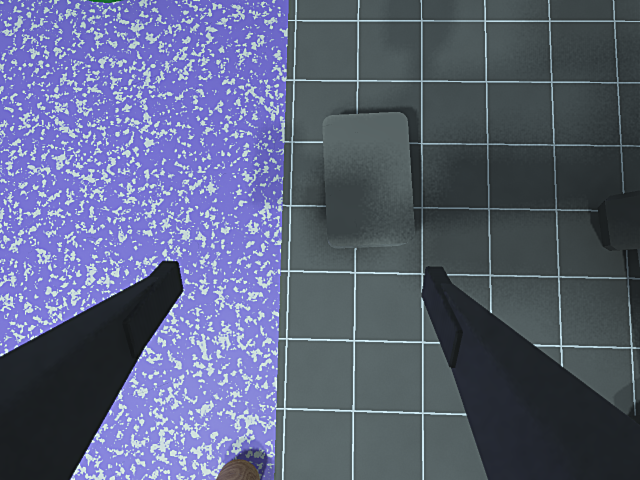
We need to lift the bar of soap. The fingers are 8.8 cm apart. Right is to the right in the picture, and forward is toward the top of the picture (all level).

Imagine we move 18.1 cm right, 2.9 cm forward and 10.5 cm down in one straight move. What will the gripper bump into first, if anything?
The dumbbell
